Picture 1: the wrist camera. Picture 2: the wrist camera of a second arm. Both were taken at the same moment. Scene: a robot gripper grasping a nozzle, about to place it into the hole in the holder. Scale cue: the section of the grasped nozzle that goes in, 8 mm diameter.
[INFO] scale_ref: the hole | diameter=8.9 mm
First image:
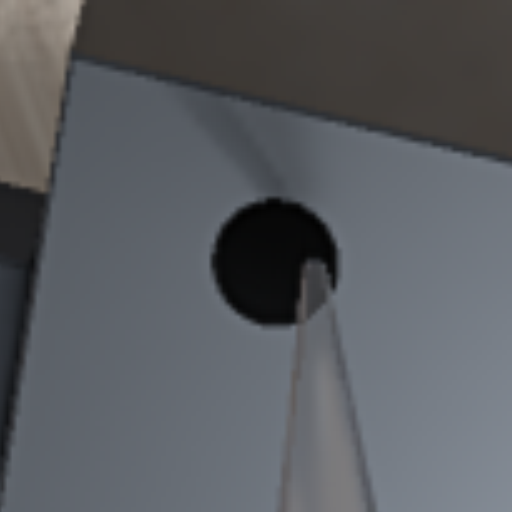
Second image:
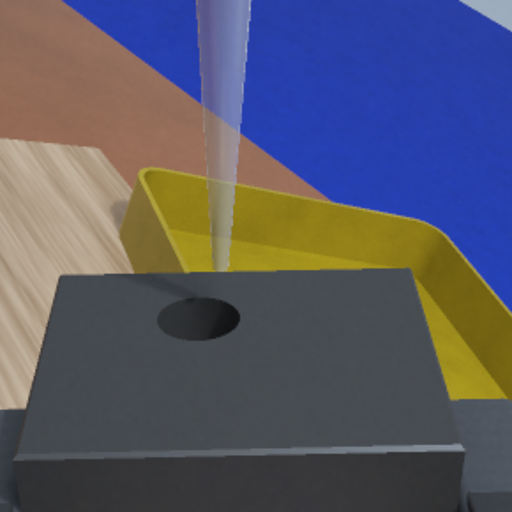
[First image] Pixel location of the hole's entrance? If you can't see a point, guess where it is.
(275, 263)

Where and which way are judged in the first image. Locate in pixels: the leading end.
(315, 272)

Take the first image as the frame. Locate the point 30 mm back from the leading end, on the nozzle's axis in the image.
(324, 468)

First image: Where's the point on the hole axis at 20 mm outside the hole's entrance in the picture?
(270, 367)

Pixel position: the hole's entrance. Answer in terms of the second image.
(198, 318)

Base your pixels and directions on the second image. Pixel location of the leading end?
(220, 268)

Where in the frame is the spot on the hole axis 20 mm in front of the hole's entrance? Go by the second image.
(190, 138)

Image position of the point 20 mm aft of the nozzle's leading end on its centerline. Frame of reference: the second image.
(222, 83)

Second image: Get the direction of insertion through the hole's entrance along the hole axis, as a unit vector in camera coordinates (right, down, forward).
[0.01, 0.80, 0.60]

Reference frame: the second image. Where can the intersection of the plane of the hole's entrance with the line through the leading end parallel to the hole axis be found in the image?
(221, 309)

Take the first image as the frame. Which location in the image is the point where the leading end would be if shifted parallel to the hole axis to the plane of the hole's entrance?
(315, 247)

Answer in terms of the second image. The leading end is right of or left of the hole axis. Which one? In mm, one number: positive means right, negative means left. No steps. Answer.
3

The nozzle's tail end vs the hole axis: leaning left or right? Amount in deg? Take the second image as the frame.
right, 2 deg

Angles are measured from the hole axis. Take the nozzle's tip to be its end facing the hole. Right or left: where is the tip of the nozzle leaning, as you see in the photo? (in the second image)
left

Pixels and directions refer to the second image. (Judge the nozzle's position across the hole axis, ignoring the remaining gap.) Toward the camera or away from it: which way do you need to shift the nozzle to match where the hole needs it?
Toward

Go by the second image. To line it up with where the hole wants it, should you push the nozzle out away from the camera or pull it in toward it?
Pull in

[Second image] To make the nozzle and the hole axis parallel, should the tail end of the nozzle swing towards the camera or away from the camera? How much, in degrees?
away, 3 deg

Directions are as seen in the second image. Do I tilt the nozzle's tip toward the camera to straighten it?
Yes.

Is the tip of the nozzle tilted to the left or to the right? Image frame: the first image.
The tip is tilted to the left.

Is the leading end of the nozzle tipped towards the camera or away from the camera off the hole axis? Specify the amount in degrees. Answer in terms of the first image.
towards, 3 deg
